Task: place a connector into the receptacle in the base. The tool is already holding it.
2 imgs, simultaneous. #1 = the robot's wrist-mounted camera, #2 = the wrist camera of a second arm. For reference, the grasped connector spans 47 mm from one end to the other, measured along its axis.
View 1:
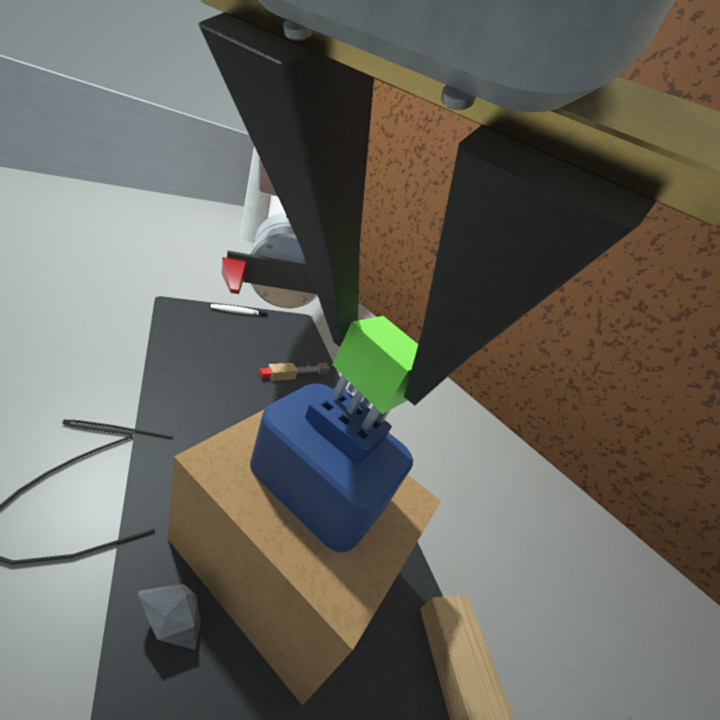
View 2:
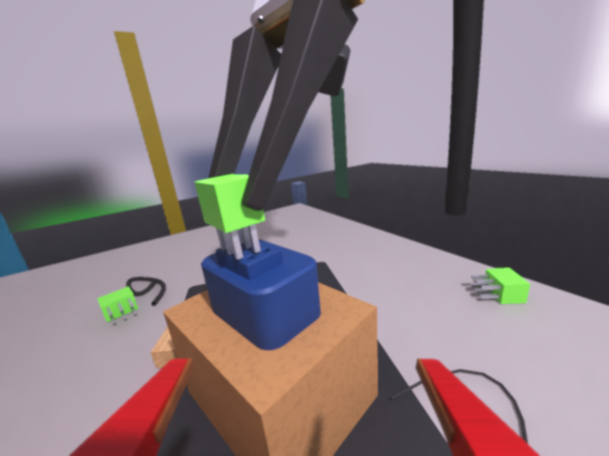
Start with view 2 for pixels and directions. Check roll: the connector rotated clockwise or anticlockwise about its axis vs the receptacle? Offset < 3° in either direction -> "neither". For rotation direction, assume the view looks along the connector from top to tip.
clockwise
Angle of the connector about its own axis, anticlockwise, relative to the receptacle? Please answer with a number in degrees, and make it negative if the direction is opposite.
-8.3
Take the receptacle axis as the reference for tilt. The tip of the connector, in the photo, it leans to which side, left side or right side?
right
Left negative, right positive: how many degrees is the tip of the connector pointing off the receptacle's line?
1.7°
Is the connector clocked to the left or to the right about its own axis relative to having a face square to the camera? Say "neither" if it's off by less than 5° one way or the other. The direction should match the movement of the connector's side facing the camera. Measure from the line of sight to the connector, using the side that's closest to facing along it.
right
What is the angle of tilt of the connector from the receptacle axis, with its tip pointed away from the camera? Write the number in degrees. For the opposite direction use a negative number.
-2.4
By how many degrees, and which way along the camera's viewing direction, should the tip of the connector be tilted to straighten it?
2.4° away from the camera
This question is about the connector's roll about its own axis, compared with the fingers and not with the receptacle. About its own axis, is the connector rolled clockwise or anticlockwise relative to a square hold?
clockwise
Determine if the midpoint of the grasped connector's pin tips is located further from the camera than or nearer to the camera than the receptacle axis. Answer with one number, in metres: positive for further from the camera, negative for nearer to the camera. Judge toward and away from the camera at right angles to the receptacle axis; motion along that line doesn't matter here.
-0.0029
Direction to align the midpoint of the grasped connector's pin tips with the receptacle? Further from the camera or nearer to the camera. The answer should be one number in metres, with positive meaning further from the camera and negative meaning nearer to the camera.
0.0029
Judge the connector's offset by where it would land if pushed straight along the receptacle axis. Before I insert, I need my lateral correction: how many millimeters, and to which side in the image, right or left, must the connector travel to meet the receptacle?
4.7 mm, right
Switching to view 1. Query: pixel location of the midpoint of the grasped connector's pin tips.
(358, 407)
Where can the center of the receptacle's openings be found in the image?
(351, 414)
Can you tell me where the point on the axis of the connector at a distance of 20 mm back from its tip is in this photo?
(372, 381)
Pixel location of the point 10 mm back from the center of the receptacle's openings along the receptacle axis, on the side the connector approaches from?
(357, 400)
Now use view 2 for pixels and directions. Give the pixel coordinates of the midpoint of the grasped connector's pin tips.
(240, 249)
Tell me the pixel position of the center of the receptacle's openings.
(247, 249)
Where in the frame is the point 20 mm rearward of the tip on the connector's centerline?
(233, 220)
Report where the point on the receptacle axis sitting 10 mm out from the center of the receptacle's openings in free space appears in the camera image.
(244, 235)
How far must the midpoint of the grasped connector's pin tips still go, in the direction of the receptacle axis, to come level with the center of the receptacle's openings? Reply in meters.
0.0017 m
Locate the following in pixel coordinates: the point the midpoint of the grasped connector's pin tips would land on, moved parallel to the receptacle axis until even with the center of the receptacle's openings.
(240, 252)
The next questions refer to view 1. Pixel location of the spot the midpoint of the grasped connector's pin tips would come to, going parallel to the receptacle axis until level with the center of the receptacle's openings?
(357, 410)
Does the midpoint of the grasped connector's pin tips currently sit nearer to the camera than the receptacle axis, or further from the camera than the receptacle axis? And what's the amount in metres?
further, 0.0053 m
